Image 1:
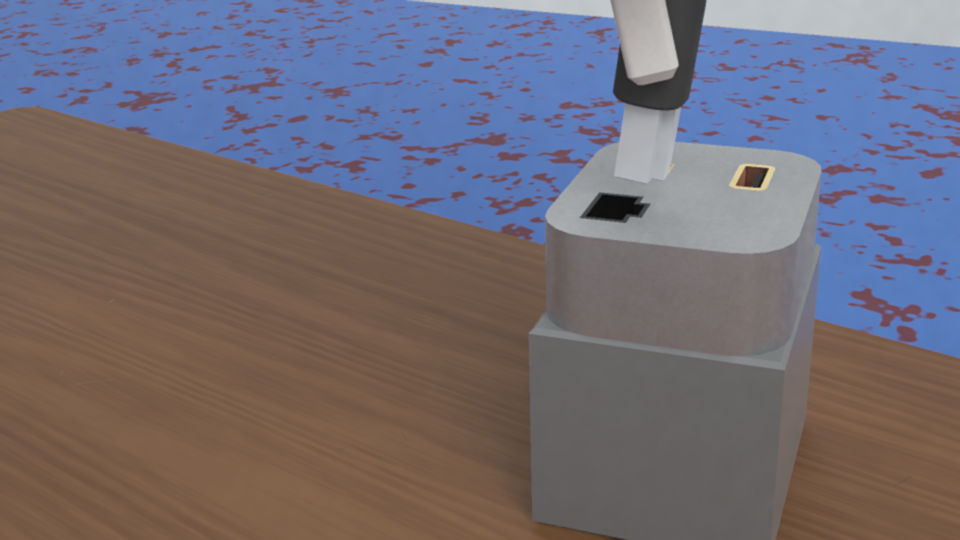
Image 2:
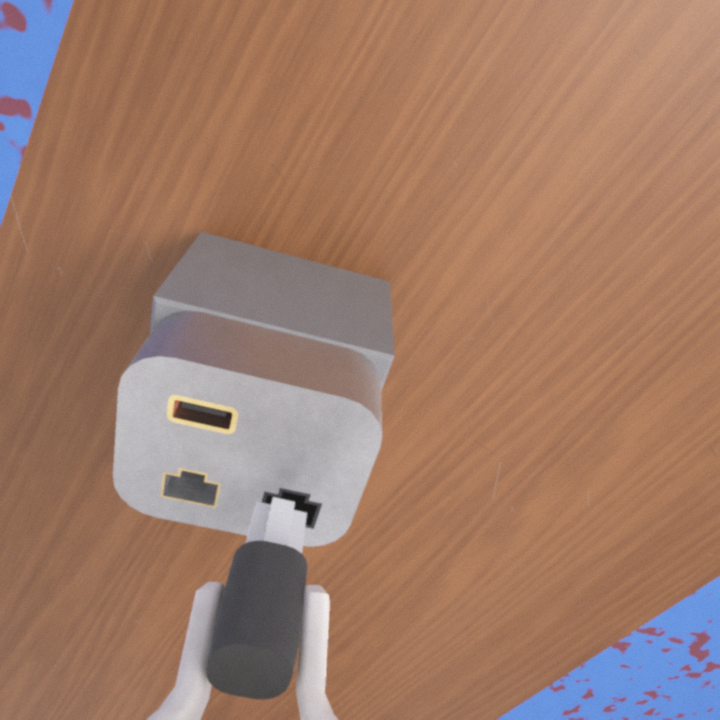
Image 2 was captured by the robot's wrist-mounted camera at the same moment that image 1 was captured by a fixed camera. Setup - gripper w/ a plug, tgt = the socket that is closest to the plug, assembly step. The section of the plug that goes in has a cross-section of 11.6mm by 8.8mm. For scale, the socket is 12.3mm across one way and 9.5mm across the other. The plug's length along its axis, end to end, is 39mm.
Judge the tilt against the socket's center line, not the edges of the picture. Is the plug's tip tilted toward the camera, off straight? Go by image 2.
No.
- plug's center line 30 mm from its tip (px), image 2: (258, 627)
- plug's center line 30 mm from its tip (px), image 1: (663, 18)
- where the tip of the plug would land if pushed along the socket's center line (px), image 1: (637, 204)
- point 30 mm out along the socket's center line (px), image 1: (614, 55)
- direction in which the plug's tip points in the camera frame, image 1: [-0.09, 0.89, 0.45]
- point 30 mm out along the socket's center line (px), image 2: (271, 624)
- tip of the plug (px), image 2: (278, 517)
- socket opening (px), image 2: (289, 510)
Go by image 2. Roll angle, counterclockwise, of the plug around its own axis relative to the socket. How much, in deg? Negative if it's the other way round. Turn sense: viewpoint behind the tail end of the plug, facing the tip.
-1
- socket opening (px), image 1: (612, 207)
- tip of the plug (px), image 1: (638, 171)
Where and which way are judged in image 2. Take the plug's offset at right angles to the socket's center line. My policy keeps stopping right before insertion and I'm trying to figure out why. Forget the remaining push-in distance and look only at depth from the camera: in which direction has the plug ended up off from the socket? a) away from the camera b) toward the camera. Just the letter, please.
b
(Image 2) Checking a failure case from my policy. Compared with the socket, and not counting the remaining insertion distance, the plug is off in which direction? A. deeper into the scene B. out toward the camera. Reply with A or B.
B
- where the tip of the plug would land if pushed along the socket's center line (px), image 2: (282, 495)
